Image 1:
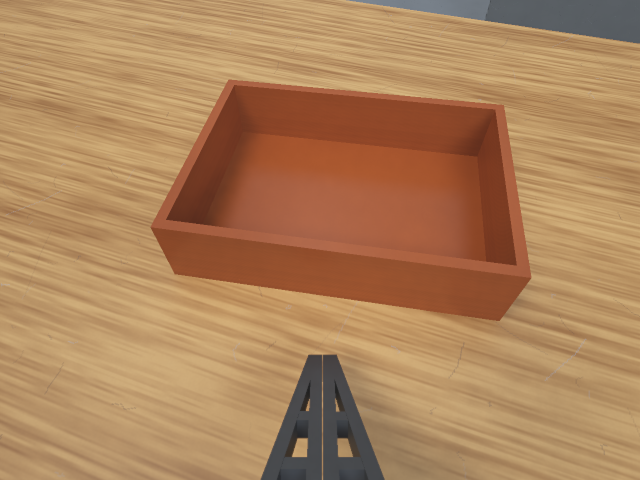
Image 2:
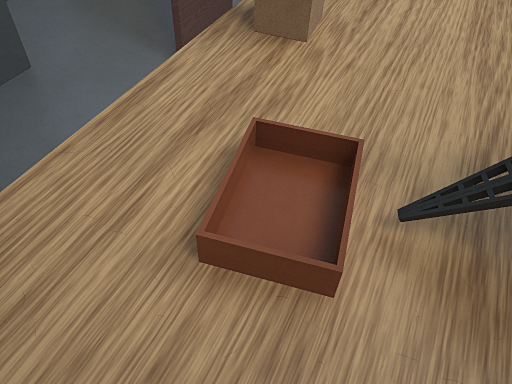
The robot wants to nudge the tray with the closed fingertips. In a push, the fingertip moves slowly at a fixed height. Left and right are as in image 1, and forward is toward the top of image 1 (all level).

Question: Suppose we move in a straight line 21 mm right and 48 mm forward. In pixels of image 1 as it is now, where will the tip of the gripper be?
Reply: (379, 235)

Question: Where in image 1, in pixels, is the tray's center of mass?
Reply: (346, 193)

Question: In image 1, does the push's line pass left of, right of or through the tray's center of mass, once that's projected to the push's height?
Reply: Right of it

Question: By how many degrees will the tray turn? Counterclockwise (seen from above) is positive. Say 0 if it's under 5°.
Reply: 11

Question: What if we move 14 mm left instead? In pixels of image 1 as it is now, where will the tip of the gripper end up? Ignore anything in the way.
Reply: (276, 360)

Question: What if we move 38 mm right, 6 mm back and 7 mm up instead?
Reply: (458, 369)

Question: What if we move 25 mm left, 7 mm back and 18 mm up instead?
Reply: (226, 361)
